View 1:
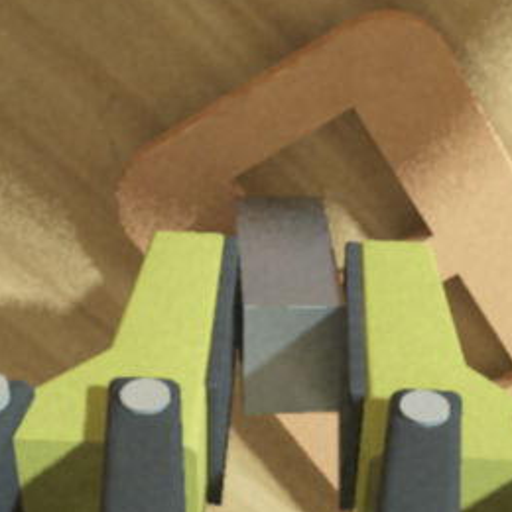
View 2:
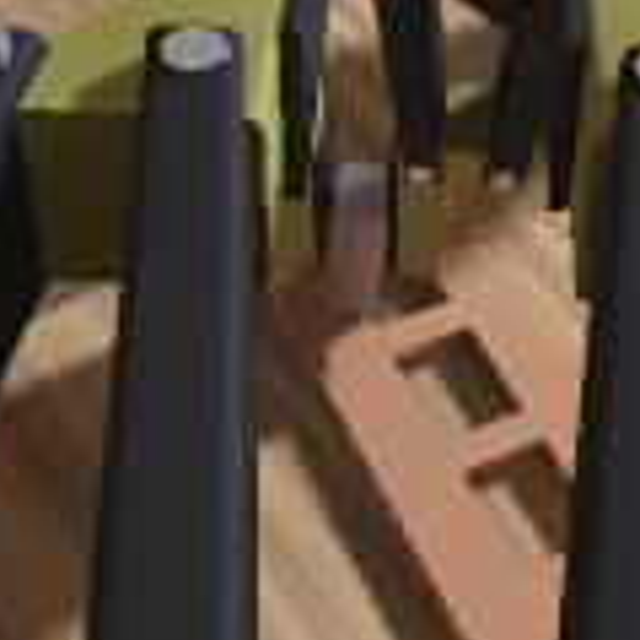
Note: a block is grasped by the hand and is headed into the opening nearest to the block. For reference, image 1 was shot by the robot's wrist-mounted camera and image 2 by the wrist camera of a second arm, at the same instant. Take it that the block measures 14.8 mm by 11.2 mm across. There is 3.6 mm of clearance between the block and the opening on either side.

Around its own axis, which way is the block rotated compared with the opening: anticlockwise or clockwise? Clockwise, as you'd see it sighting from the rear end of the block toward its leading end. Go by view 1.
clockwise

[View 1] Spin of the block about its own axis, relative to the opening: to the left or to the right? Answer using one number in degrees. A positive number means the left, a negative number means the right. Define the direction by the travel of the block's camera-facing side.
-33

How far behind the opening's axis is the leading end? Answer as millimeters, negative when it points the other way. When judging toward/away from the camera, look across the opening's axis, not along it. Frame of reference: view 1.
2.9

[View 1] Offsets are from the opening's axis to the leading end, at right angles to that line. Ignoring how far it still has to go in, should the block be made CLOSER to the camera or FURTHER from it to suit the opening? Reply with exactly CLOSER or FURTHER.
CLOSER

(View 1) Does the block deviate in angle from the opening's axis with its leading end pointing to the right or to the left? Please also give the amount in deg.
0°

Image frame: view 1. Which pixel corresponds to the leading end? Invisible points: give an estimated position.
(277, 246)

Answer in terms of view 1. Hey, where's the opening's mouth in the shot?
(333, 208)

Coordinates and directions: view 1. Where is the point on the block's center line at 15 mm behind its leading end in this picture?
(285, 308)

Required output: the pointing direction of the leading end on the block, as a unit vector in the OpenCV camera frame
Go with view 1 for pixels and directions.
[-0.08, -0.55, 0.83]

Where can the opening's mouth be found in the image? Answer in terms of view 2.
(390, 275)

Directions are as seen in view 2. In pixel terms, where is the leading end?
(352, 280)

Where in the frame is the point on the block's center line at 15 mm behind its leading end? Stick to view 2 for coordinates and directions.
(359, 230)

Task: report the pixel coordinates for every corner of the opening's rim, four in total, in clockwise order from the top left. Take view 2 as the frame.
(327, 251), (404, 226), (453, 300), (374, 328)

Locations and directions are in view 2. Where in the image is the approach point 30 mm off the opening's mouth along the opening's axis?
(405, 173)

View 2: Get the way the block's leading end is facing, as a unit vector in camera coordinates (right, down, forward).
[-0.12, 0.79, 0.60]

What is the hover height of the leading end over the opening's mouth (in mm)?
2.0 mm

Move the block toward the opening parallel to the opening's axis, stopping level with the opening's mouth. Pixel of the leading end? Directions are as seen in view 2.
(352, 287)

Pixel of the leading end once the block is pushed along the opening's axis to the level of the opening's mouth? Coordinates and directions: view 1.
(276, 239)
